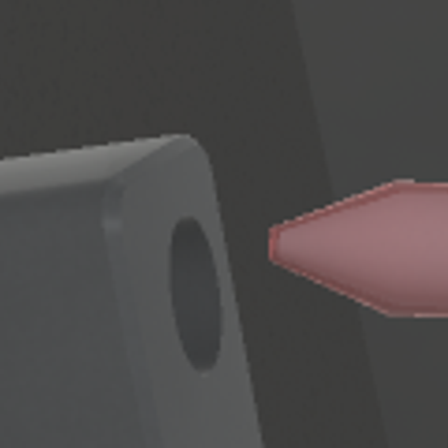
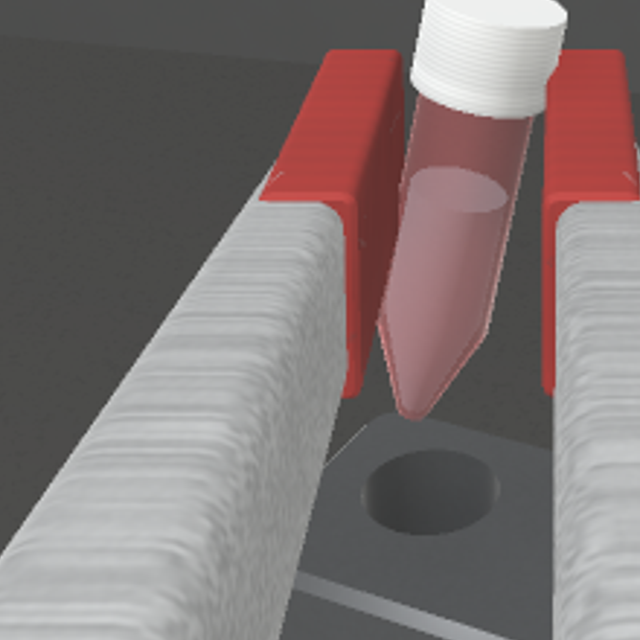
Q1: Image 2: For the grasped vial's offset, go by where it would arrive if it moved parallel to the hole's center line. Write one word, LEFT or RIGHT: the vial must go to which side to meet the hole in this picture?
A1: RIGHT

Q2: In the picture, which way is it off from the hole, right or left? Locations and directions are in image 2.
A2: left

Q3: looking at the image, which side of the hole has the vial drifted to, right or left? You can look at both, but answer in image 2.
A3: left

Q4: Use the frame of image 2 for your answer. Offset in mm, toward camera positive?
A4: -3.2 mm

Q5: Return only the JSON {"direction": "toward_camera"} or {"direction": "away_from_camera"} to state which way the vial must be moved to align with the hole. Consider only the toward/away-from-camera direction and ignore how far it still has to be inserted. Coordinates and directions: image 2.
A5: {"direction": "toward_camera"}

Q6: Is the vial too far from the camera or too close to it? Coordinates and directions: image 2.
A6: Too far from the camera, by 3.2 mm.

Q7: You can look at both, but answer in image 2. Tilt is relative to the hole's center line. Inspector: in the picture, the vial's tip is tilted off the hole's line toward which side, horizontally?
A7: Left
